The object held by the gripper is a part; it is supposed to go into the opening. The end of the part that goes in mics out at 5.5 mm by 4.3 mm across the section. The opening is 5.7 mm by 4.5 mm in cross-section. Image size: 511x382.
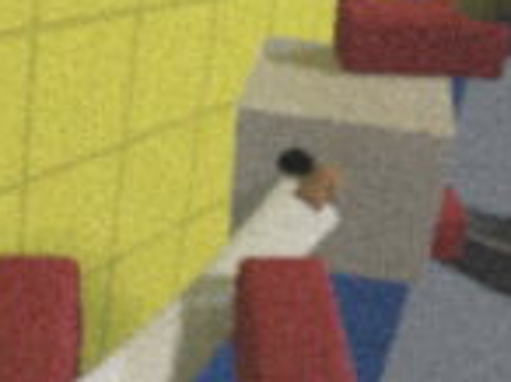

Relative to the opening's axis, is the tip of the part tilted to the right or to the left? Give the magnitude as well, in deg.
right, 18 degrees
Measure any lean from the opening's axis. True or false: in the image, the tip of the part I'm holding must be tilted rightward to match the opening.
False
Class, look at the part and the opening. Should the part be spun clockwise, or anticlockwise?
anticlockwise
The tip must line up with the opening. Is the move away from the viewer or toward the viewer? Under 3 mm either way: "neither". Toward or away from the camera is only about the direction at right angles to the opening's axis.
neither
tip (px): [328, 179]
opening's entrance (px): [296, 165]
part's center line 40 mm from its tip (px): [180, 340]
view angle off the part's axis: 36 degrees
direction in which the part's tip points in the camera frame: [0.54, -0.38, 0.75]
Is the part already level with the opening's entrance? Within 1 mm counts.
yes
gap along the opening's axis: 0.9 mm
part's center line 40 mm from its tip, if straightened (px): [288, 377]
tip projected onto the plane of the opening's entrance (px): [328, 175]
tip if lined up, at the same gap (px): [295, 168]
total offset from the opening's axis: 5.1 mm
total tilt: 18 degrees
